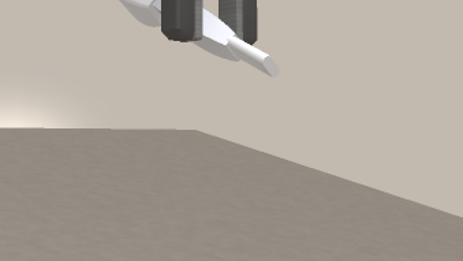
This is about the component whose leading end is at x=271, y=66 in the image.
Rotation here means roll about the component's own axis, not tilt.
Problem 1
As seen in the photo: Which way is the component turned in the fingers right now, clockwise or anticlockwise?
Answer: clockwise
